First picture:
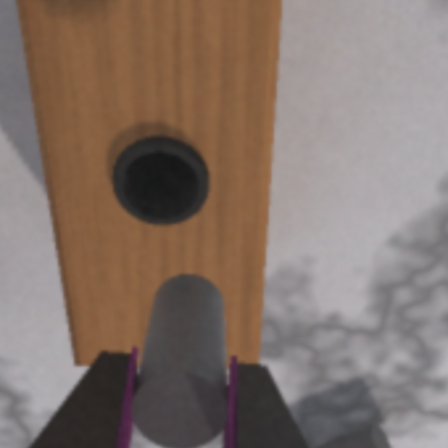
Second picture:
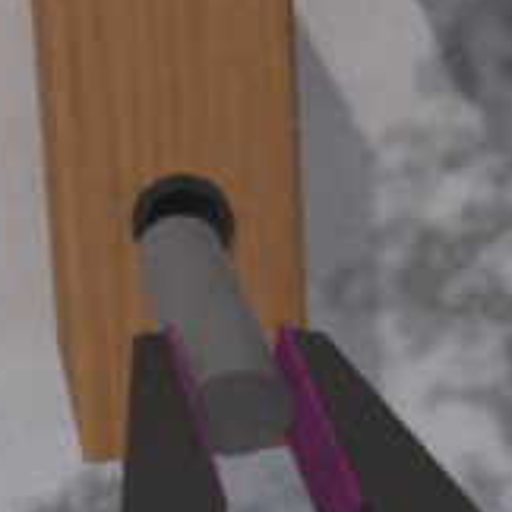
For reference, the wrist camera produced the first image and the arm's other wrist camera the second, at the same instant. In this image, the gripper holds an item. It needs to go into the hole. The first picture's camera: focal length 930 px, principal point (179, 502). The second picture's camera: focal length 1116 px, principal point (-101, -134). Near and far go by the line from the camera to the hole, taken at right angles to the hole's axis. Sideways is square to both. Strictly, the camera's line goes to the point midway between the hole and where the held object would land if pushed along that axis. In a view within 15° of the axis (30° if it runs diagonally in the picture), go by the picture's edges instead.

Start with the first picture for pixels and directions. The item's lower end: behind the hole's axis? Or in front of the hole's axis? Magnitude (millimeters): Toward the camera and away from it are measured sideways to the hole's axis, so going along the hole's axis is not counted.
behind, 7 mm
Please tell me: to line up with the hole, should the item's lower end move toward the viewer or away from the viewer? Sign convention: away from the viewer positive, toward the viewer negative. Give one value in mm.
-7
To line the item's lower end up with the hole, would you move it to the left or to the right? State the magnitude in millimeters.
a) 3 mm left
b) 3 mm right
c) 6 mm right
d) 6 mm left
d
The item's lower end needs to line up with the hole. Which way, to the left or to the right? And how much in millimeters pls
left, 6 mm
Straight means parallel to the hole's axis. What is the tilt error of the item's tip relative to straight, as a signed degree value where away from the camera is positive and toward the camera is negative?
+11.7°
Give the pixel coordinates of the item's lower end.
(188, 306)
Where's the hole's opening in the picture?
(160, 186)
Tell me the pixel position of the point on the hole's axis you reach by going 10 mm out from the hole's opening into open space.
(156, 226)
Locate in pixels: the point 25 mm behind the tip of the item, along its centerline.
(180, 403)
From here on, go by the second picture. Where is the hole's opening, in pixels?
(184, 226)
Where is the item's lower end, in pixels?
(178, 248)
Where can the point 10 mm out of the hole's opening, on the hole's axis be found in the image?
(201, 260)
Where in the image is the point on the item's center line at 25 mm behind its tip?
(232, 400)
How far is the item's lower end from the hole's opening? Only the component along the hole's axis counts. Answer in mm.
19 mm
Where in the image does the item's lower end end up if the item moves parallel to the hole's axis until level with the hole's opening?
(147, 184)
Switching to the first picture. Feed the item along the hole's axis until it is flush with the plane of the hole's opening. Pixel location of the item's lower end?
(193, 225)
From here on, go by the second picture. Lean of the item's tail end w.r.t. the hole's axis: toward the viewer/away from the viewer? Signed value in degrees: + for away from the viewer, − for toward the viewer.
10.9
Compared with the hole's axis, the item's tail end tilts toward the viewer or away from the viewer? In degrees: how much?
away, 10.9°
